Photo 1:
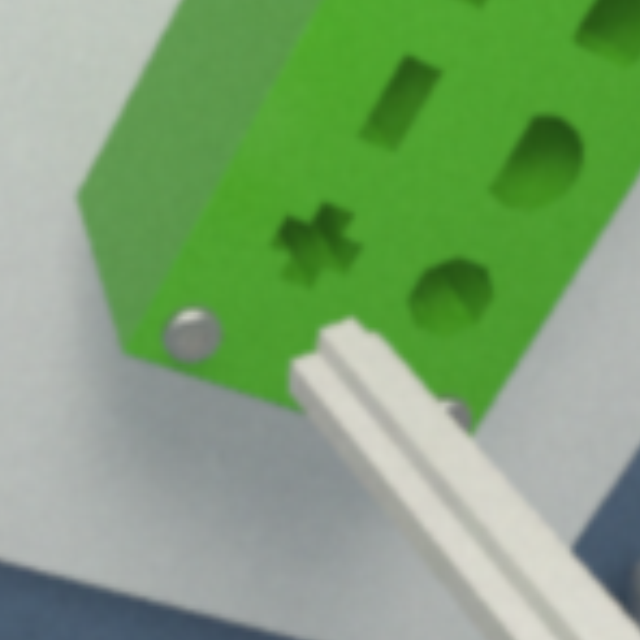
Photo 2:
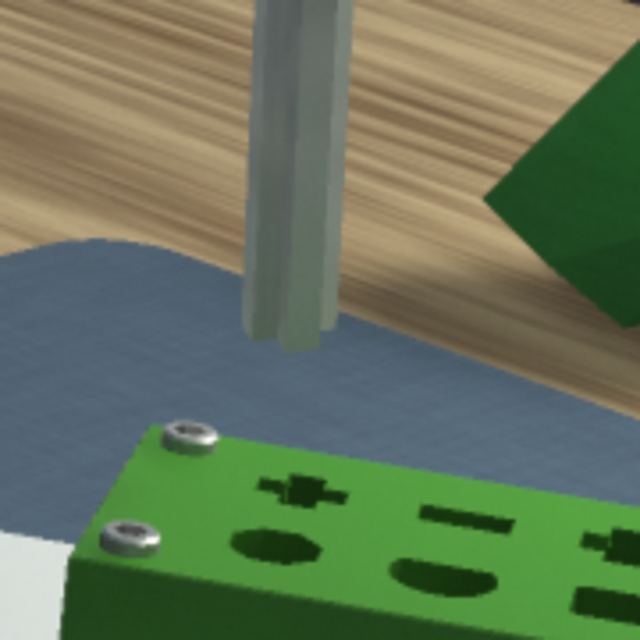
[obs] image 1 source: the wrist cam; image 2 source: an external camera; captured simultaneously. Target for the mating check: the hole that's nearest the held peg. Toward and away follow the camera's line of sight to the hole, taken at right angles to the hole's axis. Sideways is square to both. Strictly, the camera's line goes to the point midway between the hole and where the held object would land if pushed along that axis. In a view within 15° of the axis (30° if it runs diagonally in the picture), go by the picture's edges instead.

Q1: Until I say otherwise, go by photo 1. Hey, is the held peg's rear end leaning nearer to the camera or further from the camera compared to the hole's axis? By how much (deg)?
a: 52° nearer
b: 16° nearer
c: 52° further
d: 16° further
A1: d
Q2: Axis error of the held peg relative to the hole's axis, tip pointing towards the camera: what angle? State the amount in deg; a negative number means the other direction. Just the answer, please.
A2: 16
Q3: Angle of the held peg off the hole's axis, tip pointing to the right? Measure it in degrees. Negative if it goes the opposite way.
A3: -10
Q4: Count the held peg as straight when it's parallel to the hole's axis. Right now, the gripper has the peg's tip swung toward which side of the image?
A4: Left
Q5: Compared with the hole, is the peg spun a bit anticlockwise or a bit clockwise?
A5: anticlockwise
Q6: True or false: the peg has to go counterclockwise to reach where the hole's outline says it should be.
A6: False.
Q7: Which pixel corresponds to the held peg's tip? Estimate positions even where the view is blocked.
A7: x=332, y=361
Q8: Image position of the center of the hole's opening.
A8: x=316, y=245
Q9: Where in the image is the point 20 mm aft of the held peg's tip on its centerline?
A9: x=448, y=500
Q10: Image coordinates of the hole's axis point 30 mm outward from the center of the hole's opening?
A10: x=404, y=402
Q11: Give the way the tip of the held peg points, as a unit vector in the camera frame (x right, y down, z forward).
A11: [-0.50, -0.52, 0.69]
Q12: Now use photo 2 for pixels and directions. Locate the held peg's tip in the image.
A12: x=288, y=325
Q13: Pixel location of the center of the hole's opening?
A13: x=302, y=491
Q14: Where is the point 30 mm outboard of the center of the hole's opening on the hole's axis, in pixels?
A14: x=334, y=232
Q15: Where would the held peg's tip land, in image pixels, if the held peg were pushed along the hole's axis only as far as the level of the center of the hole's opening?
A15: x=269, y=480
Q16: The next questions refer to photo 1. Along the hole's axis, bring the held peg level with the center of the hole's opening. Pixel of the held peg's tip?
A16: x=286, y=270
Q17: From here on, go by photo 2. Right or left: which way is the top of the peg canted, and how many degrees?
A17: Left, 3 degrees
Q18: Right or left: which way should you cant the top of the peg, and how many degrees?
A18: Right, 3 degrees
